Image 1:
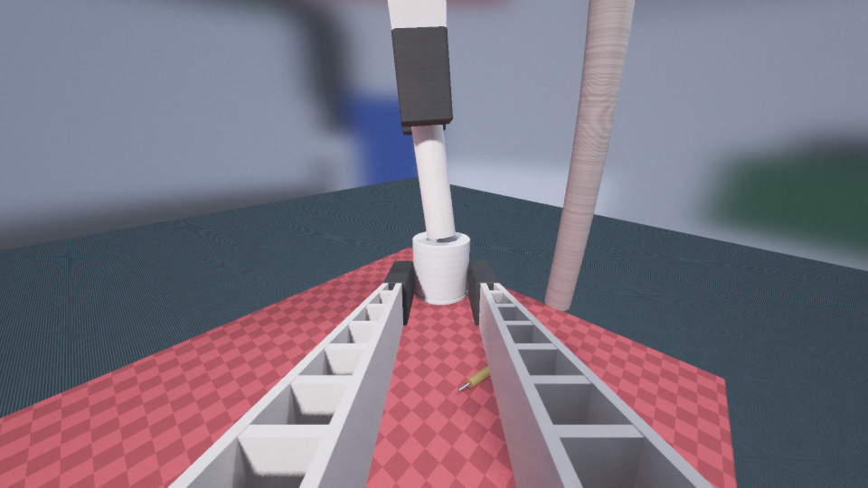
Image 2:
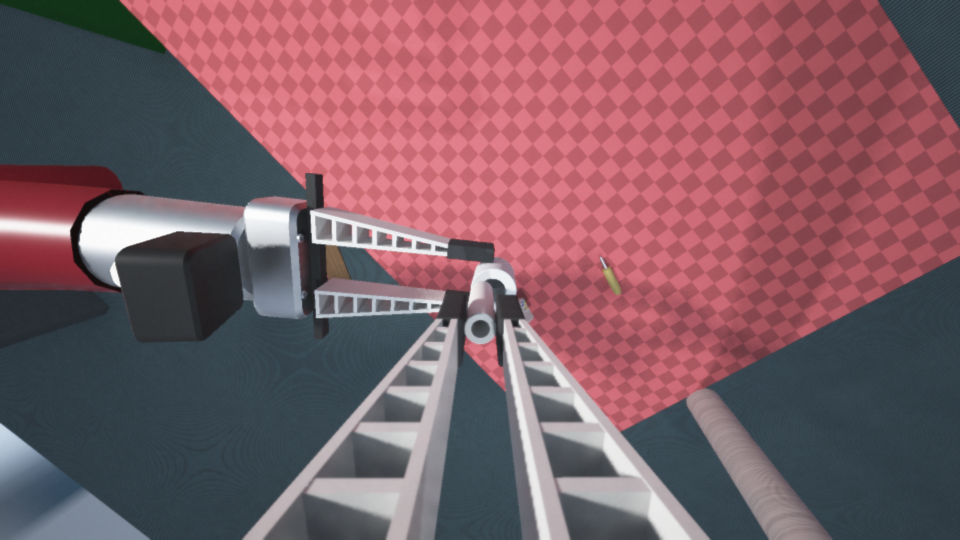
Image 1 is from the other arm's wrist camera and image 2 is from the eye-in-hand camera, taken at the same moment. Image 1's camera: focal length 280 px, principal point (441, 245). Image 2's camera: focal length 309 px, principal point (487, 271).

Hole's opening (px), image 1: (441, 237)
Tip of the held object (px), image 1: (441, 235)
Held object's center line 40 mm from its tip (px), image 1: (428, 138)
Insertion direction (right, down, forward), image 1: [-0.01, 0.95, 0.30]
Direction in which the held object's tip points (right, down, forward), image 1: [0.13, 0.96, 0.26]
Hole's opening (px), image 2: (493, 290)
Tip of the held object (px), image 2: (481, 291)
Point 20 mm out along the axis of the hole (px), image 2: (492, 304)
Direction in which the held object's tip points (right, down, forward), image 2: [-0.01, -0.18, 0.98]
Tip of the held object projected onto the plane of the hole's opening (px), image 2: (482, 289)
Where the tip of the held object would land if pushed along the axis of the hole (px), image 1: (441, 241)

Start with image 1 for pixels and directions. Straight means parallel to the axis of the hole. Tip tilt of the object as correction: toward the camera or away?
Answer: As correction, the tip should be tilted 2° away from the camera.

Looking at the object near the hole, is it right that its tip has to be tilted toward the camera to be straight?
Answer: No

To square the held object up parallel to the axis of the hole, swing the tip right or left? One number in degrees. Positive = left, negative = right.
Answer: 8

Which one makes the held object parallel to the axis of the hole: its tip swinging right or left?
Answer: Left

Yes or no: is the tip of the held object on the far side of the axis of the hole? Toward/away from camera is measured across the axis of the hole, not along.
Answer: No

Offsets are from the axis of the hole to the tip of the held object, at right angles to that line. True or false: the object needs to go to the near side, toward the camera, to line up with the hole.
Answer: False
